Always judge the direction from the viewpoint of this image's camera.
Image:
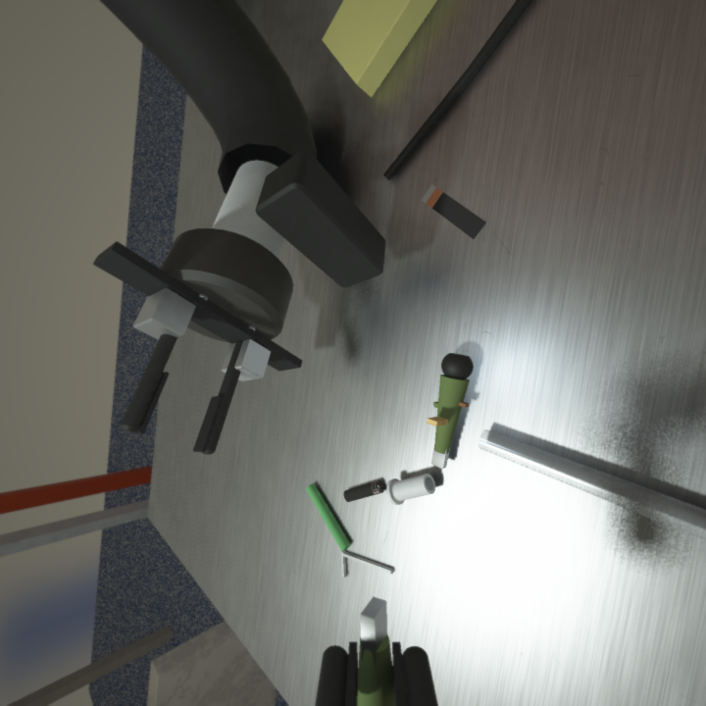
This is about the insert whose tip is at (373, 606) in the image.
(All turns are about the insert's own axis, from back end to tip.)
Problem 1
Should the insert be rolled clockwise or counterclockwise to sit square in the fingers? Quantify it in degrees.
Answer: counterclockwise, 26 degrees
